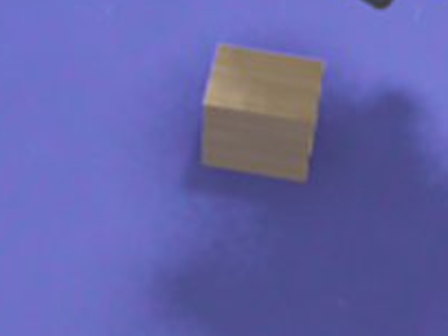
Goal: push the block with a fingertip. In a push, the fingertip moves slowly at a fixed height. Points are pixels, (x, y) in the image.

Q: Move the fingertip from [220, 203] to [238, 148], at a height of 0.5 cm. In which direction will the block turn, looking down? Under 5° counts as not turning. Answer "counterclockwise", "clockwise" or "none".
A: clockwise
